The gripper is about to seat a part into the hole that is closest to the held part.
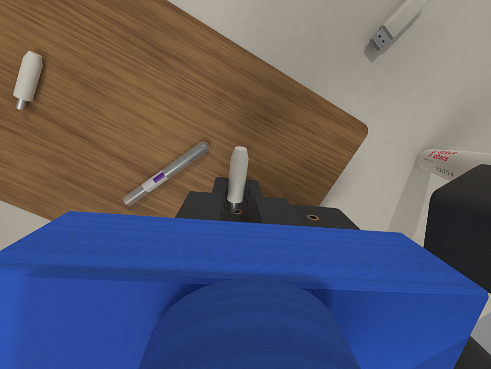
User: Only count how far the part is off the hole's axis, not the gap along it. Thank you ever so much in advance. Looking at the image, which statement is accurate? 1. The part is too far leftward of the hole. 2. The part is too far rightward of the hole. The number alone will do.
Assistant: 1
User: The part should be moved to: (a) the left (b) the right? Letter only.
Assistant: b
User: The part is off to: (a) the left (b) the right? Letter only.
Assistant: a
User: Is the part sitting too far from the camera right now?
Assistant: No
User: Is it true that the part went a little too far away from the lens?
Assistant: No
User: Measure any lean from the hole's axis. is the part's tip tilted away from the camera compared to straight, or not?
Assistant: yes
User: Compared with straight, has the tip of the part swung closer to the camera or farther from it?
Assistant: farther
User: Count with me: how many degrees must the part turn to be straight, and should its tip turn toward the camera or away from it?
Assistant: 11.0 degrees, toward the camera.
